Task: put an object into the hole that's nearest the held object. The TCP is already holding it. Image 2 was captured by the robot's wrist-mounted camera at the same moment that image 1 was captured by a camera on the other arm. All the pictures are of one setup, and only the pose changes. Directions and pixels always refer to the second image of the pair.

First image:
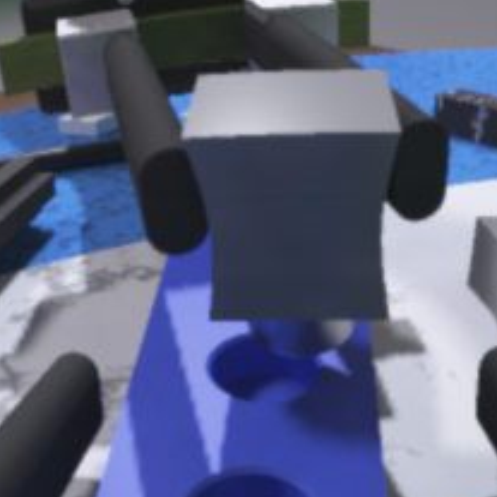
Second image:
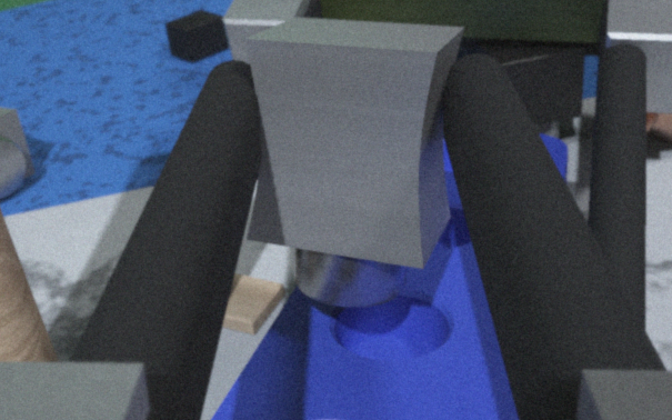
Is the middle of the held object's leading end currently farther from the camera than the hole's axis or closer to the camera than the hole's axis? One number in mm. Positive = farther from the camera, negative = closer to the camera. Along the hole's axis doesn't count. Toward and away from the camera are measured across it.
0
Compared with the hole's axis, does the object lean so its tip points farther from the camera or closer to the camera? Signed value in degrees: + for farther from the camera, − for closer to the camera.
-6
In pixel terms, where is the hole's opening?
(390, 322)
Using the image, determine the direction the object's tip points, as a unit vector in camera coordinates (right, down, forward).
[0.00, 0.95, 0.32]
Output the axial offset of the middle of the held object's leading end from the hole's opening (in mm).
9

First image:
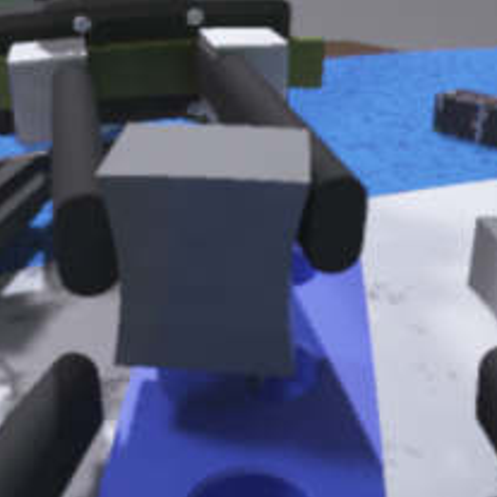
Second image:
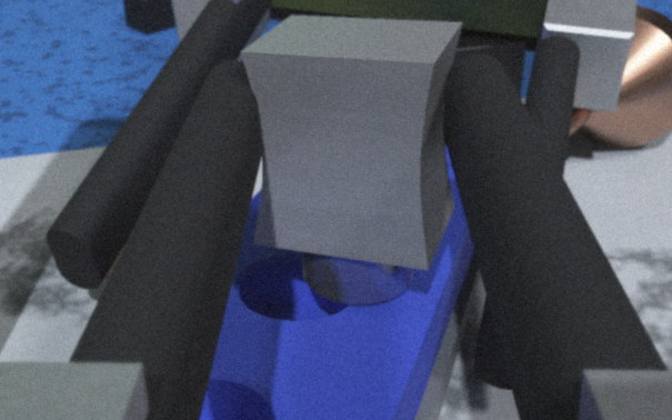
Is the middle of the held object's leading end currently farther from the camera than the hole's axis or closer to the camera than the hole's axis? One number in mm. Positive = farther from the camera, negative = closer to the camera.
3
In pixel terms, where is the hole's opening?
(295, 285)
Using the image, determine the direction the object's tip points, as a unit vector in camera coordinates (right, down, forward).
[0.06, 0.91, 0.40]
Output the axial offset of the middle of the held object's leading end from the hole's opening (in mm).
1
